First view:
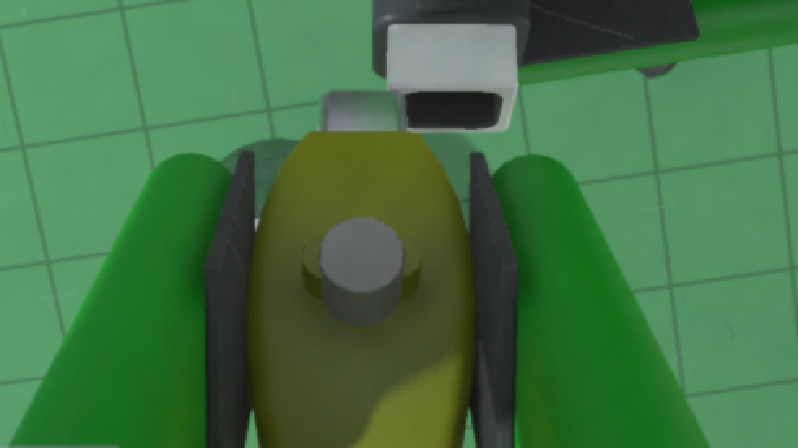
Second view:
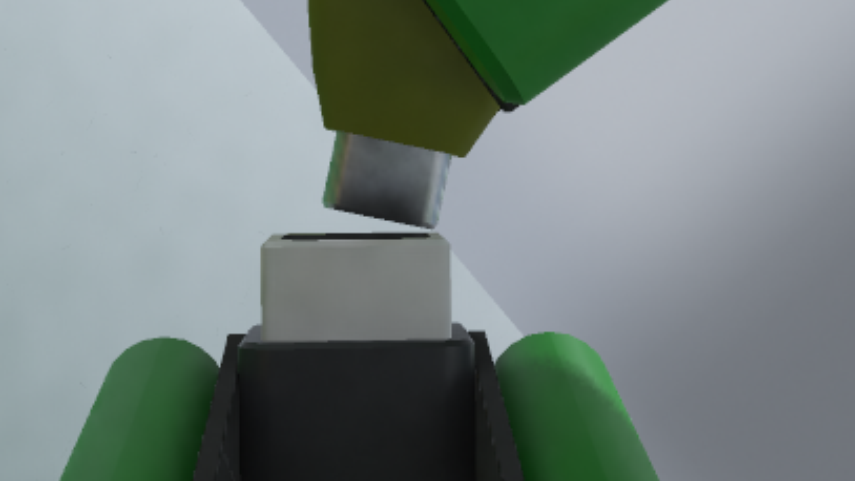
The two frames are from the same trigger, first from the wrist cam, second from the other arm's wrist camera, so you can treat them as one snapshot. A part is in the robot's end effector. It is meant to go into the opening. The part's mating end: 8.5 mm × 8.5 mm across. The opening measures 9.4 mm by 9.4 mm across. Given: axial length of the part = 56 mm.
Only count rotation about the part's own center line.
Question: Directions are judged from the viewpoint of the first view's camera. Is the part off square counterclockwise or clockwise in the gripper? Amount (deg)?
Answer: 0°
